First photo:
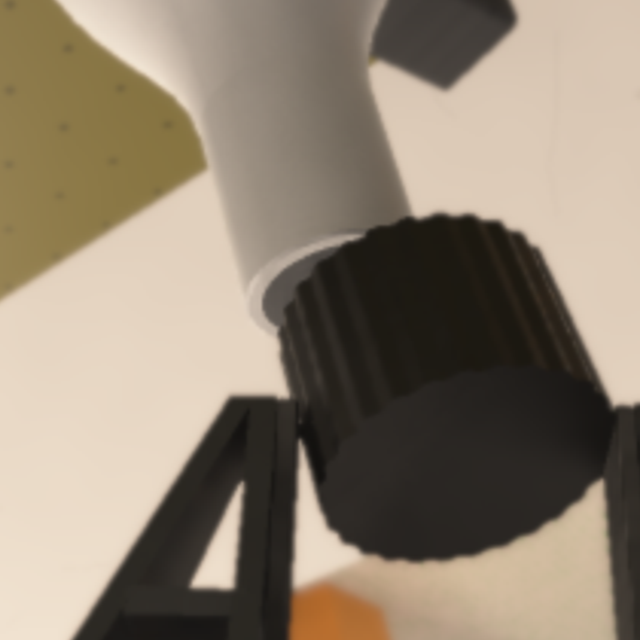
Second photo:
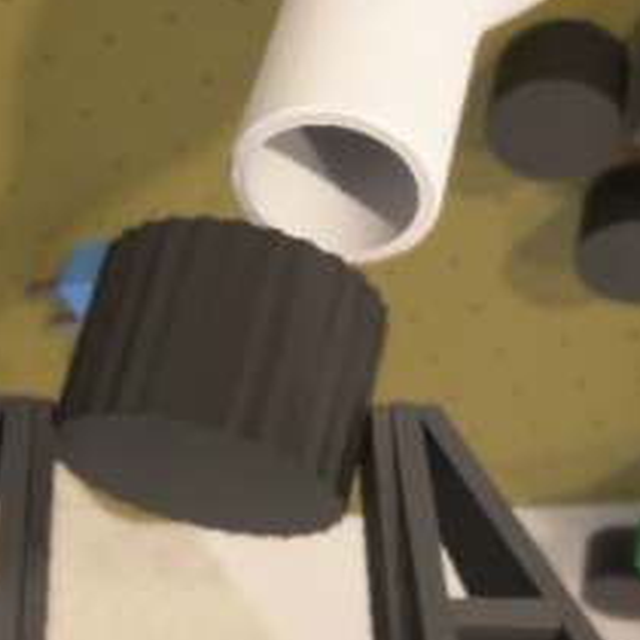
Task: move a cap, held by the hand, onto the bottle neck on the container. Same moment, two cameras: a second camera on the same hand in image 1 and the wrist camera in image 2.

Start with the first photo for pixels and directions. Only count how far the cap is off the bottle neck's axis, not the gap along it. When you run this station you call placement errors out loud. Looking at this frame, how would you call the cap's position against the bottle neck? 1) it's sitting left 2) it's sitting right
2
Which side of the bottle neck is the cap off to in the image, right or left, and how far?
Right, 5.5 mm
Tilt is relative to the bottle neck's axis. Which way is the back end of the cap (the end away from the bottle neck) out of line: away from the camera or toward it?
Toward it
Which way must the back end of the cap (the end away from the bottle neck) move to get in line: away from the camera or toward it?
Away from the camera
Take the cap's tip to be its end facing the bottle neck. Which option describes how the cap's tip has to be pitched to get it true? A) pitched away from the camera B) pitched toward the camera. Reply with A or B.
B
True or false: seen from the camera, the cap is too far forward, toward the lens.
True
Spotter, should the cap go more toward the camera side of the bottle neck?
No
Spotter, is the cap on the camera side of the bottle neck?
Yes
